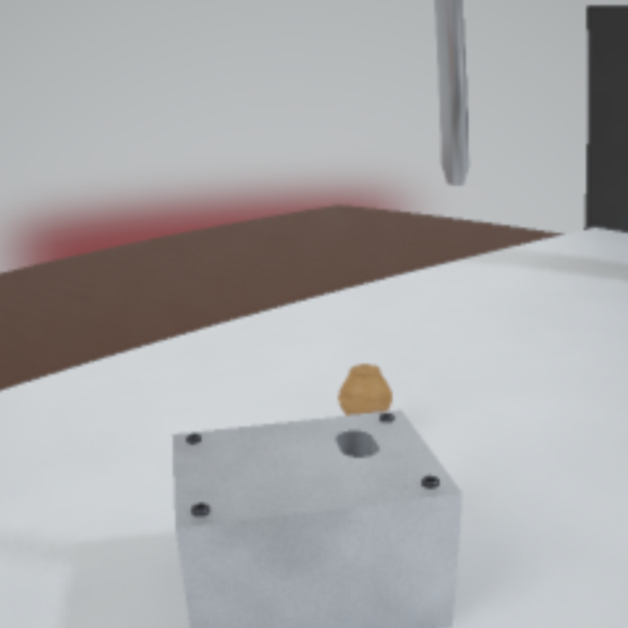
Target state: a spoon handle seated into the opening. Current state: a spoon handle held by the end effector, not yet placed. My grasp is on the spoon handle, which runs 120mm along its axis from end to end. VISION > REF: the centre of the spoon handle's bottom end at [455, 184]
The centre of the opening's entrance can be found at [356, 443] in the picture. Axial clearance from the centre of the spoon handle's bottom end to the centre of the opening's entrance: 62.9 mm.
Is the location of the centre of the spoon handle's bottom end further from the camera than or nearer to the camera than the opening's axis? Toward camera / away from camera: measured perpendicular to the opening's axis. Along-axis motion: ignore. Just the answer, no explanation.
nearer
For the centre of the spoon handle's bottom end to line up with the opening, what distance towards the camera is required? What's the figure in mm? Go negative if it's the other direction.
-8
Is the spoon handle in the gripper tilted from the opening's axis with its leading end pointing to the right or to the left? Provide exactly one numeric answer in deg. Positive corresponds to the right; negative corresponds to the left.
+1
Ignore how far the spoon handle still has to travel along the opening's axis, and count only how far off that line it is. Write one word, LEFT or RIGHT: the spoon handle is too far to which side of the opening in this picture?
RIGHT
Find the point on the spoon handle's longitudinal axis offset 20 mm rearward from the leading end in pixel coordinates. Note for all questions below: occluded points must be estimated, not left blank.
[452, 89]
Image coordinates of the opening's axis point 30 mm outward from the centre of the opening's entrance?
[354, 324]
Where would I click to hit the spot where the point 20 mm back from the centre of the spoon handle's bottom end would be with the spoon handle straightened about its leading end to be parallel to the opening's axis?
[454, 89]
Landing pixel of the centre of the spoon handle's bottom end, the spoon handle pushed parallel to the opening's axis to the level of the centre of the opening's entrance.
[449, 459]
